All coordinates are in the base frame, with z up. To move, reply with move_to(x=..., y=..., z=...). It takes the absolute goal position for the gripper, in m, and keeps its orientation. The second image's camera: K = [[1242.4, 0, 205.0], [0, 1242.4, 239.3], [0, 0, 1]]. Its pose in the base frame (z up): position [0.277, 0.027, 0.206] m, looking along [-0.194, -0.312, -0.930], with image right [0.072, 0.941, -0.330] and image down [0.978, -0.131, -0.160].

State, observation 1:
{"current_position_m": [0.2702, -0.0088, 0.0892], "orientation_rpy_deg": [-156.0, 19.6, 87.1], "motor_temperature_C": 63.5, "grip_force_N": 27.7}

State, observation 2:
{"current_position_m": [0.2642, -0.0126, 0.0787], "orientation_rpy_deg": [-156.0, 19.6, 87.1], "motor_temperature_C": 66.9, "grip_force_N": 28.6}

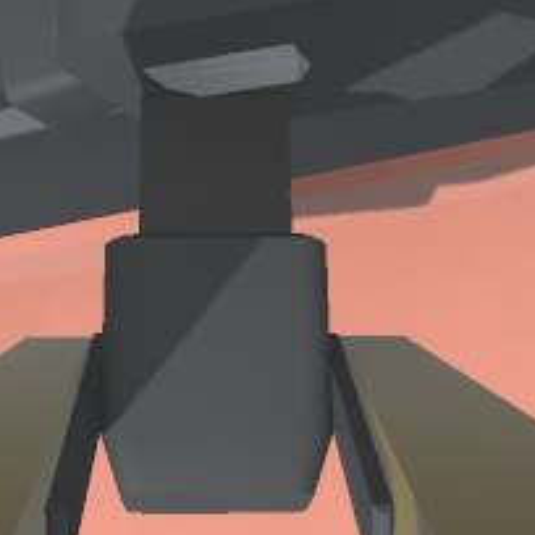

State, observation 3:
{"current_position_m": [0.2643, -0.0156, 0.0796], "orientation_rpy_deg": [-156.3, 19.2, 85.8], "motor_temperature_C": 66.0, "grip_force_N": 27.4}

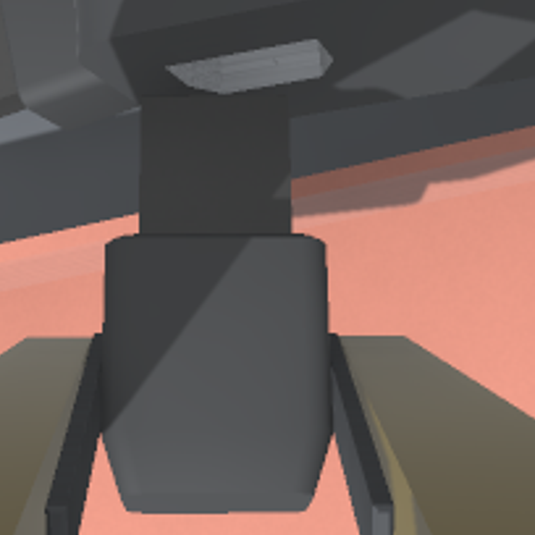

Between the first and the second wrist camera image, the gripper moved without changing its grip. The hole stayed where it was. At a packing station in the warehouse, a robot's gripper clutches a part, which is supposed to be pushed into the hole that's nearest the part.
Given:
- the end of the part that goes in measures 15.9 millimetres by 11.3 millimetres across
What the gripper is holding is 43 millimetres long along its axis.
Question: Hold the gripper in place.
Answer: move_to(x=0.2643, y=-0.0156, z=0.0796)
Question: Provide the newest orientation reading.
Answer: [-156.3, 19.2, 85.8]
